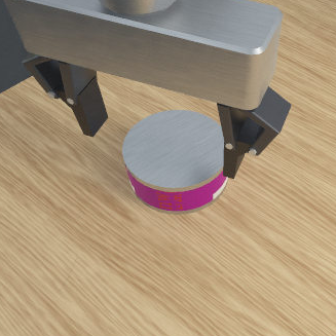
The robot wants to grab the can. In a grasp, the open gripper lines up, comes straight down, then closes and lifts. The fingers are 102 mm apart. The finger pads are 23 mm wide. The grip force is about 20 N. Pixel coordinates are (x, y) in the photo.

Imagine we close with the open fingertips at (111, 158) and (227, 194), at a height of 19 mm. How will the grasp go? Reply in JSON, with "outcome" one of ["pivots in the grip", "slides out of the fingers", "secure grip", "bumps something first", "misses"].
{"outcome": "secure grip"}
